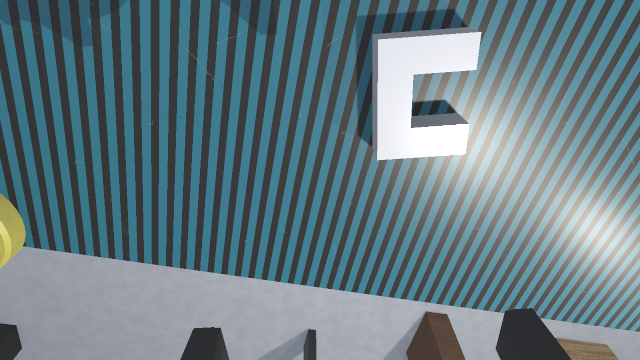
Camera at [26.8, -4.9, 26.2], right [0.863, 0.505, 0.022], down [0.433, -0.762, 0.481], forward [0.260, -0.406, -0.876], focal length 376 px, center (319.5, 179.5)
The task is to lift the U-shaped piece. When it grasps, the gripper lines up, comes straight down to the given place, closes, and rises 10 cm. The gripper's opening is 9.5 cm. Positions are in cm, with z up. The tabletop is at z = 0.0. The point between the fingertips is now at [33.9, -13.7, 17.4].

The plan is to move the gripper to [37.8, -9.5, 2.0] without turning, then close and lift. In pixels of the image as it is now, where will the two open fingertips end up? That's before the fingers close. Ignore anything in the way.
[348, 135] and [486, 126]

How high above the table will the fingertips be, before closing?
2.0 cm

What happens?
It's held firmly, and lifts cleanly.

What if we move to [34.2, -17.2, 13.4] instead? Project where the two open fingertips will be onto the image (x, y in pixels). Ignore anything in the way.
[219, 319] and [416, 308]

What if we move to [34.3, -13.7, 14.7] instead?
[249, 293] and [479, 279]

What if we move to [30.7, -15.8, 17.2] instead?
[120, 347] and [388, 331]
